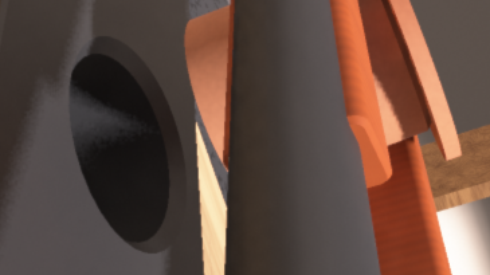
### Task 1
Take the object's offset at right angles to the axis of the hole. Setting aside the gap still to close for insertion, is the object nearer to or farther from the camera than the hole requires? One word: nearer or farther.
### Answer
farther
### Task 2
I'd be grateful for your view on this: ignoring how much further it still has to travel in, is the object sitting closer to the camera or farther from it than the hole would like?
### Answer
farther
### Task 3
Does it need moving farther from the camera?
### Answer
No.
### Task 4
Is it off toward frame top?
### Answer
Yes
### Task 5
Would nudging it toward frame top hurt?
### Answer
Yes
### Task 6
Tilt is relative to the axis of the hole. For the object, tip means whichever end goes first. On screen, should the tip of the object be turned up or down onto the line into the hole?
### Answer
up
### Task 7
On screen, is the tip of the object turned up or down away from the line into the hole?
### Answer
down
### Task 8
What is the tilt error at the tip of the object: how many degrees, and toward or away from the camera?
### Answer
3° toward the camera
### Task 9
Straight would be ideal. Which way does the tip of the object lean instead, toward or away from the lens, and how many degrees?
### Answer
Toward the lens, 3°
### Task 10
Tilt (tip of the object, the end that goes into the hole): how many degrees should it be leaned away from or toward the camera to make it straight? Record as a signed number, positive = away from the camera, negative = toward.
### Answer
3°
